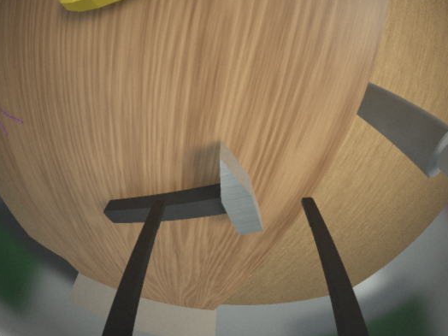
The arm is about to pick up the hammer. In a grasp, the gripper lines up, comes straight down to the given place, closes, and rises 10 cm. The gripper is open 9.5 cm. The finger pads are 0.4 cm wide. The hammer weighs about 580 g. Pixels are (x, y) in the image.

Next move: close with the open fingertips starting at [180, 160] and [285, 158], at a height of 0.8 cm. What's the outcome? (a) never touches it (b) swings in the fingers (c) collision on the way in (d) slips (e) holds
b
